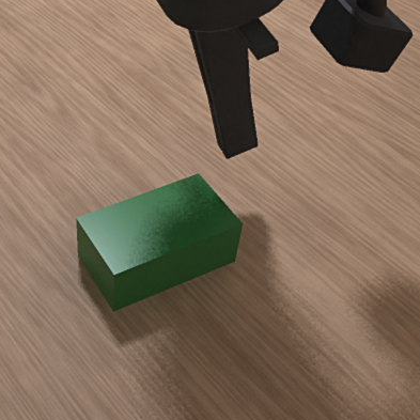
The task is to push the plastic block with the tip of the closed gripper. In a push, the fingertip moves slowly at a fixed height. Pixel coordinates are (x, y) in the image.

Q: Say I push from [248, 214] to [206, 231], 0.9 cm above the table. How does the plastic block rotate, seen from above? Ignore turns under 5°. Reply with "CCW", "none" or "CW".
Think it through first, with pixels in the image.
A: In the image, it goes mostly left.
The center of mass is at [157, 240]. Projected to the push's height, it's at [156, 248].
The push's line passes through the center of mass.
Pushing left, through the center of mass, slides it with almost no turn.
Answer: none
